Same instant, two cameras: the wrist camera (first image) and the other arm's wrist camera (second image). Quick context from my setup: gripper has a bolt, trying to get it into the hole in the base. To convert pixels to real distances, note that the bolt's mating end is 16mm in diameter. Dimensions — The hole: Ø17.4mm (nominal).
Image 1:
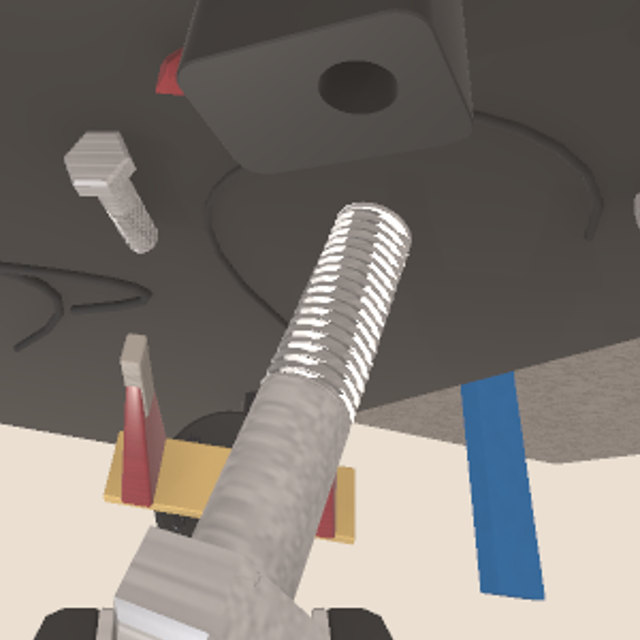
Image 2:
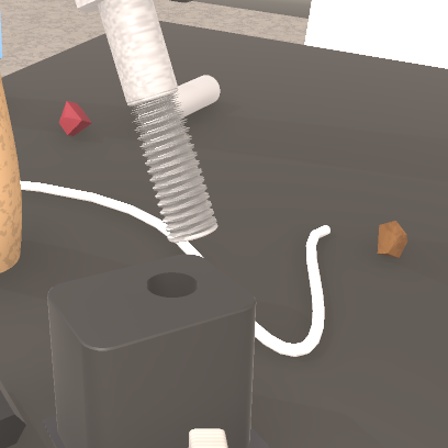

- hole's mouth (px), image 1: (357, 88)
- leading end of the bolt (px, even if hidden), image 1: (374, 229)
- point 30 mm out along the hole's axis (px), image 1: (352, 205)
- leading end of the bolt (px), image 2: (193, 233)
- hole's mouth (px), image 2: (172, 284)
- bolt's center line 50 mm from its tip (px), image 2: (145, 71)
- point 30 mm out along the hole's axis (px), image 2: (171, 200)
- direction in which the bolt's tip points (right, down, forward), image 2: [0.29, 0.95, 0.12]
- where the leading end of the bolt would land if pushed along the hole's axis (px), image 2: (192, 307)
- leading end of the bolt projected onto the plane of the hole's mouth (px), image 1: (376, 134)

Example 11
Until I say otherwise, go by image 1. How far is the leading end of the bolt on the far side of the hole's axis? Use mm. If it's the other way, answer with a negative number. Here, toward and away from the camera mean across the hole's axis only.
16

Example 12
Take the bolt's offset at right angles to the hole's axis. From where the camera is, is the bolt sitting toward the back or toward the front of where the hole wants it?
back

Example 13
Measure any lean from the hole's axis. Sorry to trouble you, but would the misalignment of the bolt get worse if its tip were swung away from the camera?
Yes

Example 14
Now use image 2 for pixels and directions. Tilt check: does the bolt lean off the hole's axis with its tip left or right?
right
